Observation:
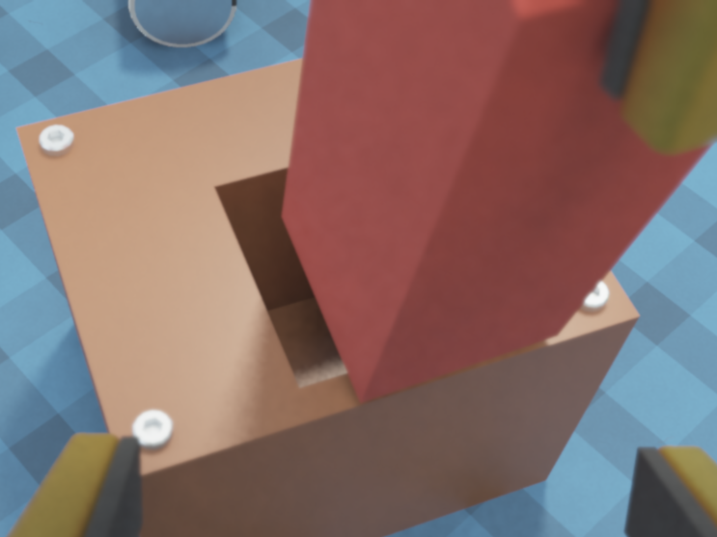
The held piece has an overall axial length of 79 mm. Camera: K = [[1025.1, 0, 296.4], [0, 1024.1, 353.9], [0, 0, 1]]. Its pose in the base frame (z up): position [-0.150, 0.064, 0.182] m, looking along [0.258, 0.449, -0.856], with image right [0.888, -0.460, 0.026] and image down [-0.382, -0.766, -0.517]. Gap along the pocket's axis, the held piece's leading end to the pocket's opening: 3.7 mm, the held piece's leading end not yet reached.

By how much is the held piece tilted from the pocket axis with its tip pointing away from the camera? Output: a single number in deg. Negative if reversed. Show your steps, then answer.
If it were straight, the held piece would be seen about 36° from end-on
It's seen about 28° from end-on
Its back end leans 36 - 28 = 8° towards the camera, so its tip points away from the camera
Final answer: +8
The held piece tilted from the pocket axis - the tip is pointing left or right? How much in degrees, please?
left, 5°
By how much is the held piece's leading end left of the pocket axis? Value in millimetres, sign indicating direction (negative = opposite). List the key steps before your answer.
Tip at (416, 278), pocket at (373, 246)
Gap along the axis ≈ 3.7 mm
Pushed straight in, it lands at (413, 292)
Its miss has a component of 47.4 px right
Scale that way ≈ 6.75 px/mm
Offset = 47.4 / 6.75 = 7.0 mm
Final answer: -7.0
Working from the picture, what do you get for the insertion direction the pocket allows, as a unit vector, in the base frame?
[0.00, 0.00, -1.00]
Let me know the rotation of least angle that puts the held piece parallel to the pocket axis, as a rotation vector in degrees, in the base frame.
[-10, 2, 0]
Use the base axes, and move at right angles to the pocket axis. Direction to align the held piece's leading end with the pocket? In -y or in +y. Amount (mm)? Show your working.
Move right ≈ -7.0 mm, along [0.78, -0.62, 0.00]
Move away from the camera ≈ 7.0 mm, along [0.62, 0.78, 0.00]
y: -7.0 × -0.62 + 7.0 × 0.78 = 9.8 mm
Final answer: +y, 9.8 mm
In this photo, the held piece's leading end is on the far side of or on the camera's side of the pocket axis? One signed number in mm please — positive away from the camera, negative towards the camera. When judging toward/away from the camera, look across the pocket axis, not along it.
-7.0
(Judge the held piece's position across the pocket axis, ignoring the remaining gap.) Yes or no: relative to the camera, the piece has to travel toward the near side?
No
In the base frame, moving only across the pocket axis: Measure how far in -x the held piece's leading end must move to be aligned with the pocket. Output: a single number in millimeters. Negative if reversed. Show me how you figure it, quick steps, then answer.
Move right ≈ -7.0 mm, along [0.78, -0.62, 0.00]
Move away from the camera ≈ 7.0 mm, along [0.62, 0.78, 0.00]
x: -7.0 × 0.78 + 7.0 × 0.62 = -1.1 mm
Final answer: +1.1
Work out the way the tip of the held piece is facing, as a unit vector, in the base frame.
[0.03, 0.17, -0.99]
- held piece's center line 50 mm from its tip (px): (511, 55)
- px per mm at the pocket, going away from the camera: 5.3
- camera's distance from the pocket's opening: 15.6 cm
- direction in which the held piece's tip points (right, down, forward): [-0.08, 0.37, 0.93]
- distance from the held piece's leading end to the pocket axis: 9.9 mm
